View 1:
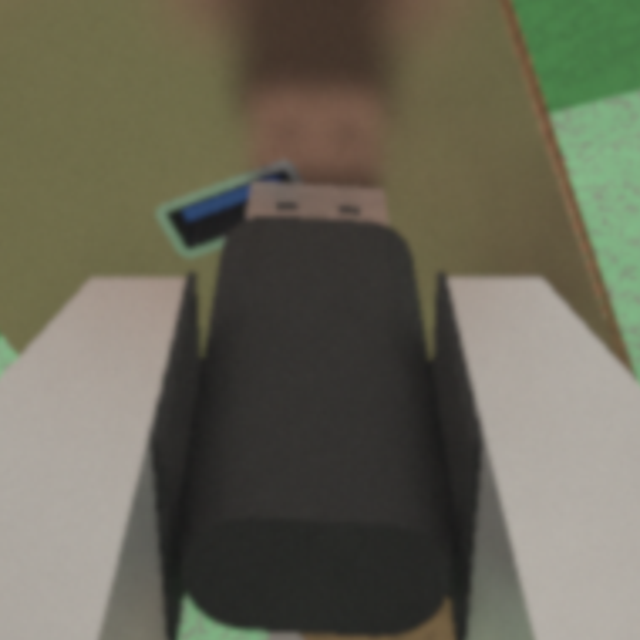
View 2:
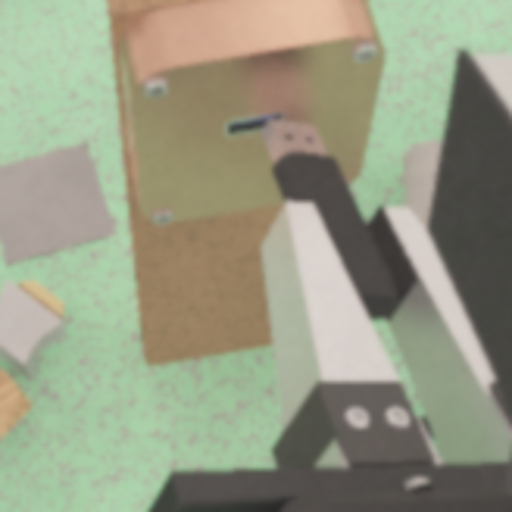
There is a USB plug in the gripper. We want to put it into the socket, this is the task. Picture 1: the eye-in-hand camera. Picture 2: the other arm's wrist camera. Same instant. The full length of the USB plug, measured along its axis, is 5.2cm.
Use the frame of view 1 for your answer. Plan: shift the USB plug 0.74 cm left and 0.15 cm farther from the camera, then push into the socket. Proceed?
No. Tilt the USB plug's rear end 11 degrees farther from the camera, pivoting on its leading end. Twist it 27 degrees counterclockwise, as seen from its rear end. Then make that move, and push it straight in.
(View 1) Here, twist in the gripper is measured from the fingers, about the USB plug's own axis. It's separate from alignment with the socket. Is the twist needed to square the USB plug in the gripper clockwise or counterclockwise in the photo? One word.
counterclockwise
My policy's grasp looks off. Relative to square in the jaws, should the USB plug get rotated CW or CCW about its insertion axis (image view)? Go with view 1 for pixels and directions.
CCW
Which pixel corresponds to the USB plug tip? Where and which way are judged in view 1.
(316, 207)
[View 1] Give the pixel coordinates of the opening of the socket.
(235, 210)
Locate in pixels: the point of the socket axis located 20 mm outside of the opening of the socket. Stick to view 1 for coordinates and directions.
(224, 351)
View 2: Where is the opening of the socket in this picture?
(254, 124)
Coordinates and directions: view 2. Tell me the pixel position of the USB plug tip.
(287, 128)
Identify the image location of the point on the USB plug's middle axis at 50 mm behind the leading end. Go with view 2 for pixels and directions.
(364, 299)
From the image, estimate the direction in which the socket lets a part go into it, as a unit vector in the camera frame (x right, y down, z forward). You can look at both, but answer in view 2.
[-0.14, -0.83, 0.54]
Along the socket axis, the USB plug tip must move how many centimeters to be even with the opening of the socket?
0.13 cm
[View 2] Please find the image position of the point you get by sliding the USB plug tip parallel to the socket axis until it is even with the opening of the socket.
(285, 123)
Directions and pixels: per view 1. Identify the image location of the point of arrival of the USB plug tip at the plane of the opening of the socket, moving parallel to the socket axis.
(316, 199)
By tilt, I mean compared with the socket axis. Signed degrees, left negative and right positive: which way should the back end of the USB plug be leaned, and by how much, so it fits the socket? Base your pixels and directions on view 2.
-6°
